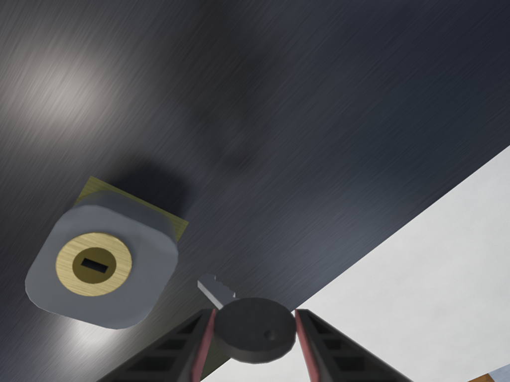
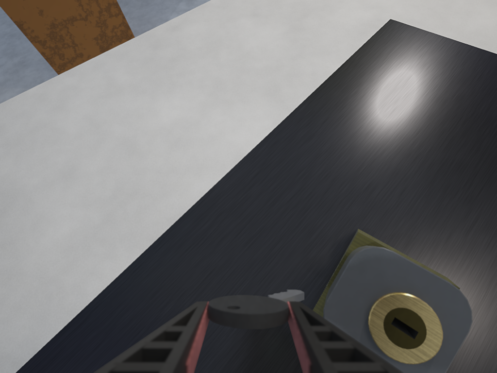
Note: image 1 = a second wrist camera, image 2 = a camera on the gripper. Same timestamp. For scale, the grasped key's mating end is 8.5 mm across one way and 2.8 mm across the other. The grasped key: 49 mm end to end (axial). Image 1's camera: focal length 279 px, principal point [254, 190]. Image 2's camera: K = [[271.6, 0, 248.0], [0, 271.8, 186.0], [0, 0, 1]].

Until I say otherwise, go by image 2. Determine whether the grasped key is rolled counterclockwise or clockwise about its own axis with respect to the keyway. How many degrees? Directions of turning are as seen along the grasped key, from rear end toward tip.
30° counterclockwise

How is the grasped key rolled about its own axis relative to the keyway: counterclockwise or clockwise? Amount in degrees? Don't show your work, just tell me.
30° counterclockwise

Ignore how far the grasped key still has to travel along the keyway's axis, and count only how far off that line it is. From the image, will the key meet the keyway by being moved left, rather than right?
No

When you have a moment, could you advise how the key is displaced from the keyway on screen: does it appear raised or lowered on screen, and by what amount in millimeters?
Raised, 10.5 mm

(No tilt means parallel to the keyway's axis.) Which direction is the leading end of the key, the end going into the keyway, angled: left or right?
right

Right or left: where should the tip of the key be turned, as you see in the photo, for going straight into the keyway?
left
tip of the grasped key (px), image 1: [204, 277]
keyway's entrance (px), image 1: [94, 265]
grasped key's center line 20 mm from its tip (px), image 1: [228, 300]
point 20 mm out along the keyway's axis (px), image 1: [79, 294]
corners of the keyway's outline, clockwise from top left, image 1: [84, 257], [108, 266], [104, 273], [80, 264]
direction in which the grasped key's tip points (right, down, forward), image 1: [-0.58, -0.17, 0.80]
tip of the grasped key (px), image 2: [297, 293]
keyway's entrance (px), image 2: [404, 328]
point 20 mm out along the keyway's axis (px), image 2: [419, 347]
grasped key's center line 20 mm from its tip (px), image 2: [274, 301]
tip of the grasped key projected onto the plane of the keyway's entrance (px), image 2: [298, 292]
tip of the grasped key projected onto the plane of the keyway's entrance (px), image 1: [203, 275]

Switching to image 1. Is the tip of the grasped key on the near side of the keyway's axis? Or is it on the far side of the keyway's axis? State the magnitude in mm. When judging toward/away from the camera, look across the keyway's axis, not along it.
5.2 mm to the far side
